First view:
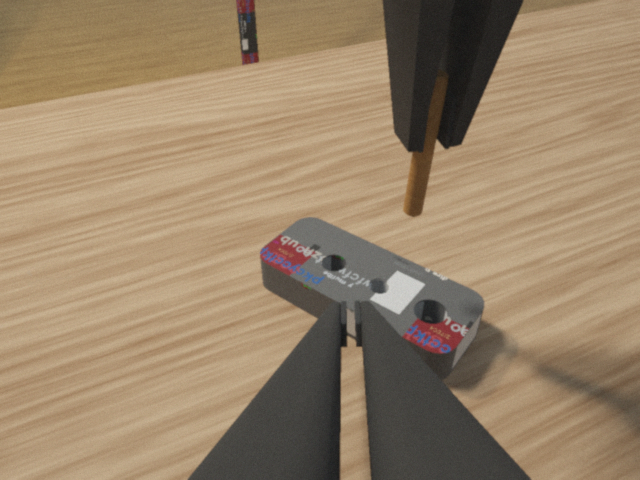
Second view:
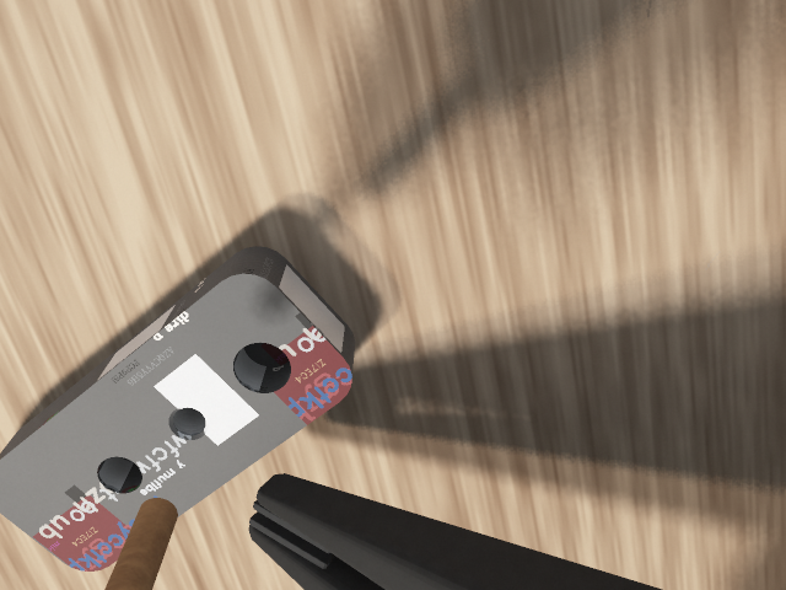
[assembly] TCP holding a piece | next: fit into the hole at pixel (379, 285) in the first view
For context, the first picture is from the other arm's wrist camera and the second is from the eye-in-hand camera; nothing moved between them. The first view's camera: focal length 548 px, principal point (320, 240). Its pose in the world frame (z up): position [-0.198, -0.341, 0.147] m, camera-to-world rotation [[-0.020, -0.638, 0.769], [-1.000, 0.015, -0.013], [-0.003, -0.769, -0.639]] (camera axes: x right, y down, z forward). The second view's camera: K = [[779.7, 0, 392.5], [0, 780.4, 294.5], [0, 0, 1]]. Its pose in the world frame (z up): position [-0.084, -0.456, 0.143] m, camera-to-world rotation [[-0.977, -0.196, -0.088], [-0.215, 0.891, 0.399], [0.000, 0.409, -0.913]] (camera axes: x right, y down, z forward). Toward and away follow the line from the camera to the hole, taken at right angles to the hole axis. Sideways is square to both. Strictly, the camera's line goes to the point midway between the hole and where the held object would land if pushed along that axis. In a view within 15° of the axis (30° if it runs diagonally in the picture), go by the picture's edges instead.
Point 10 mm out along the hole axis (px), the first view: (381, 264)
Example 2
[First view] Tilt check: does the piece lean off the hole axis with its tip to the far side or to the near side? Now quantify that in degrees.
1° to the far side
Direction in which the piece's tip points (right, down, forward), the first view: [-0.03, 0.76, 0.65]
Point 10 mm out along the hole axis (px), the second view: (175, 454)
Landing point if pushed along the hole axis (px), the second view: (207, 395)
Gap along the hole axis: 34 mm
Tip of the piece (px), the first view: (412, 212)
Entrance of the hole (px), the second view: (188, 423)
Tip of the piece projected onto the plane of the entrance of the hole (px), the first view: (401, 291)
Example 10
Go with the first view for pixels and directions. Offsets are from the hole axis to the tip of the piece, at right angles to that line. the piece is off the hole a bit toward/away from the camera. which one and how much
toward, 1 mm
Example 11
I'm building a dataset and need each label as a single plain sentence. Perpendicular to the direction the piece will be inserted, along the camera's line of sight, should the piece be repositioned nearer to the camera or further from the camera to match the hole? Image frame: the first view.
It should be repositioned further from the camera.
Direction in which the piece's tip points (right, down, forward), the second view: [-0.03, -0.38, 0.92]
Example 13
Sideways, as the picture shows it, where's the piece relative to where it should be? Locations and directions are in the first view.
Too far right
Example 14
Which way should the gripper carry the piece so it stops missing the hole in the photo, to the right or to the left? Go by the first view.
It should carry it to the left.
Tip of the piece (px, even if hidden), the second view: (159, 510)
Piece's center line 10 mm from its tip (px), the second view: (141, 555)
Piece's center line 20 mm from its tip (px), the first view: (422, 155)
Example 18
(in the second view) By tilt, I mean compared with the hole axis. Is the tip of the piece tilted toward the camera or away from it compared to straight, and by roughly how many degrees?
Away from the camera, 2°
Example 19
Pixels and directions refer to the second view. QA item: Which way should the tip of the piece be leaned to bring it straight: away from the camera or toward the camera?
The tip should be leaned 2° toward the camera.
